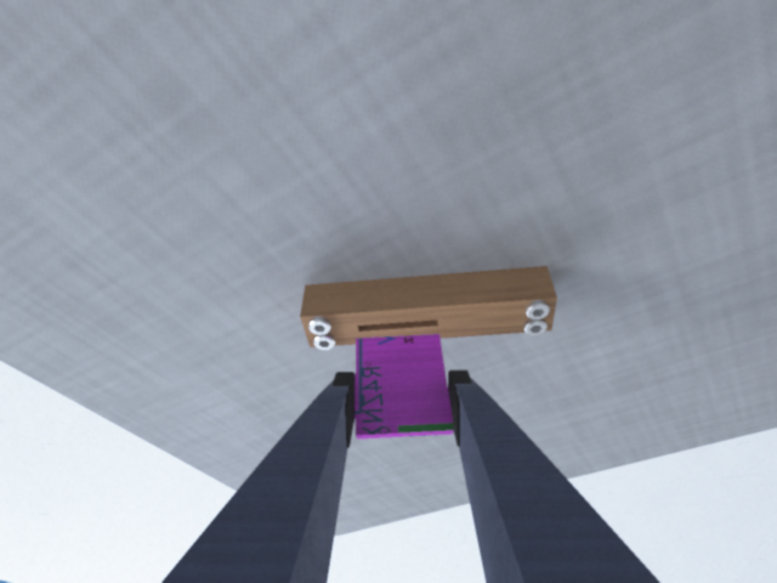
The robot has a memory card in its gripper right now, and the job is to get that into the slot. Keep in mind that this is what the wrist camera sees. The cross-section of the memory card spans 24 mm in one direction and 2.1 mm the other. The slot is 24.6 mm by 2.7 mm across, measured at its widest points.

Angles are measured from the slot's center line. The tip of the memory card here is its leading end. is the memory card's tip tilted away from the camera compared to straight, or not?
yes
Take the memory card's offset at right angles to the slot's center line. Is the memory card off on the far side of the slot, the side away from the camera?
No
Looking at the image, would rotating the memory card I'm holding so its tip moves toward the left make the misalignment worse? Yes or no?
Yes
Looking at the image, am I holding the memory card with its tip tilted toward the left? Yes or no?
Yes
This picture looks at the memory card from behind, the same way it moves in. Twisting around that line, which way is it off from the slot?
Clockwise.
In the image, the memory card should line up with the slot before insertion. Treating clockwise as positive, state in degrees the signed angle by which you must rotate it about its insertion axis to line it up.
-4°
